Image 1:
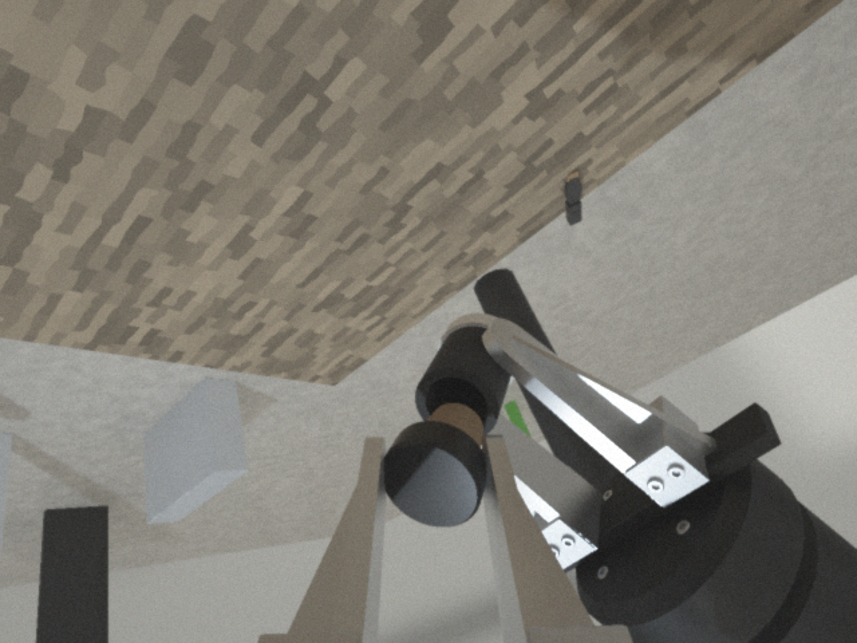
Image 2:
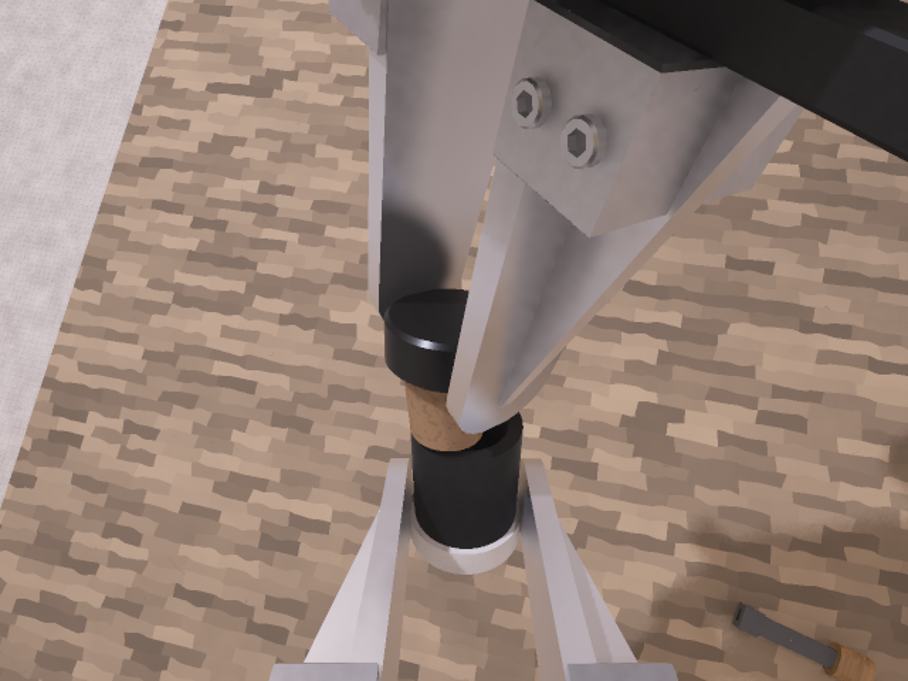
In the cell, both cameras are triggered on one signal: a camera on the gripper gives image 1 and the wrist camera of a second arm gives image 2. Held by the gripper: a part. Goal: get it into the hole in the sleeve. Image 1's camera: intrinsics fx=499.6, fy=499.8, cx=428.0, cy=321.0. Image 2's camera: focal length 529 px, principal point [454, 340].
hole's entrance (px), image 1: [455, 405]
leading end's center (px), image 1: [457, 426]
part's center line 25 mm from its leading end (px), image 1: [433, 475]
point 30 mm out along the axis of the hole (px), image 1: [427, 468]
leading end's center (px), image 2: [446, 427]
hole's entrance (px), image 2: [466, 421]
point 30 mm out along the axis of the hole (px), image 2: [468, 313]
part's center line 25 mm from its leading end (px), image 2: [451, 334]
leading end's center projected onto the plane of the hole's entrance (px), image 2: [446, 434]
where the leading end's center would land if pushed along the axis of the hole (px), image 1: [458, 422]
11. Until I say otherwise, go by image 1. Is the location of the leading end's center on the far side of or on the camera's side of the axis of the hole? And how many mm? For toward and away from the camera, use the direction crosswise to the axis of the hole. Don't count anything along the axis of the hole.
far side, 6 mm
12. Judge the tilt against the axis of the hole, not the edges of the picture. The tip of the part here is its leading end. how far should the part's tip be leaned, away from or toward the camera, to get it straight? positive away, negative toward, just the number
-3°
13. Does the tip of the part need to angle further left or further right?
Further left
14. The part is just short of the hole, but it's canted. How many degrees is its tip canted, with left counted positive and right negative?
-2°
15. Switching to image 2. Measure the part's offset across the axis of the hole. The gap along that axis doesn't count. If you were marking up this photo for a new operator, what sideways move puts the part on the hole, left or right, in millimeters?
Right, 5 mm
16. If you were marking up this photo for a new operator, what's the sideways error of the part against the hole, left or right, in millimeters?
Left, 5 mm
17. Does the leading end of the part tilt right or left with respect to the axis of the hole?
left
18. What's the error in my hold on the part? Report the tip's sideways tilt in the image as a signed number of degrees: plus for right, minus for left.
-3°
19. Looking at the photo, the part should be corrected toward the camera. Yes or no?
No
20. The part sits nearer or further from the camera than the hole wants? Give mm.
Nearer, 5 mm.
